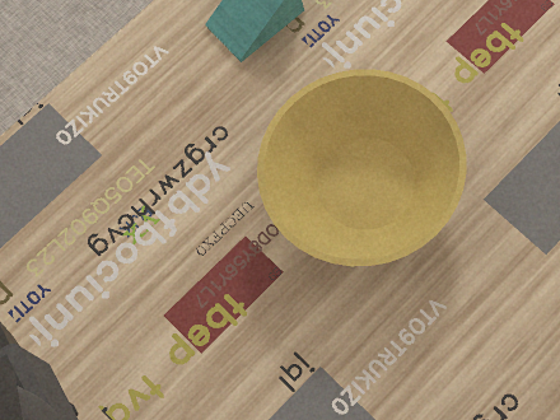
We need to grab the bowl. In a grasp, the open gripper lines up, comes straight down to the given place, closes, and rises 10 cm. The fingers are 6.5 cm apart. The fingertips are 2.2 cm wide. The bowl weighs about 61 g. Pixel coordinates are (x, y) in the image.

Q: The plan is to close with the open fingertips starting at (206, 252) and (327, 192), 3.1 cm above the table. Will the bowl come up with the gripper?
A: No
